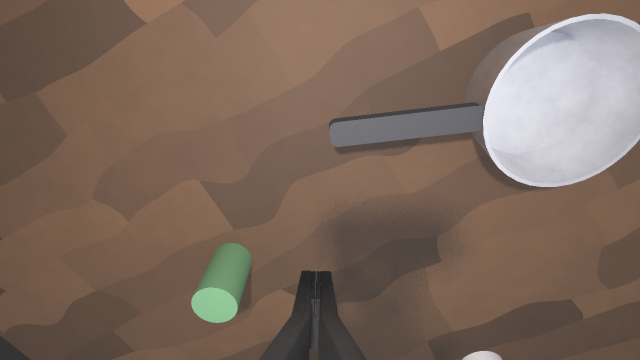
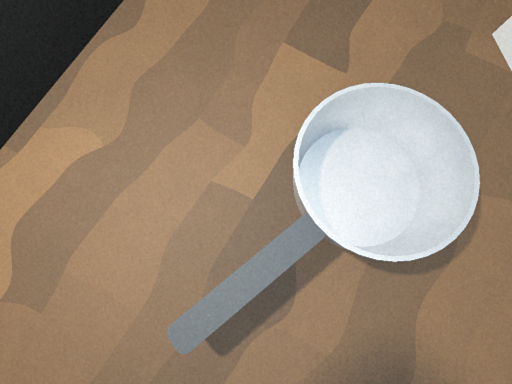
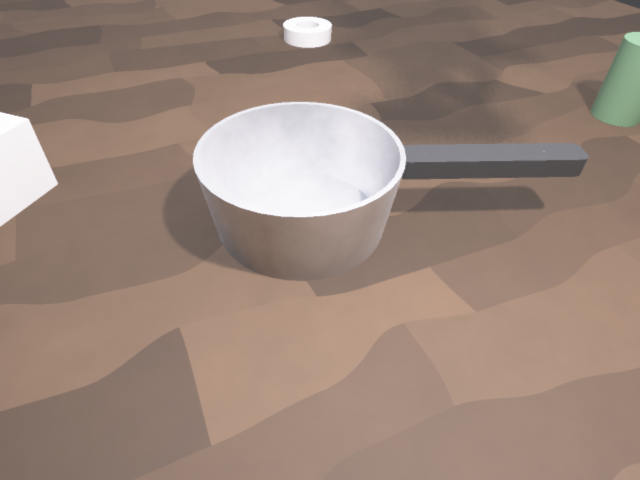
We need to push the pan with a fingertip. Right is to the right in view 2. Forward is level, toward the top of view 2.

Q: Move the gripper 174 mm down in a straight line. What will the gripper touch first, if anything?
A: Nothing
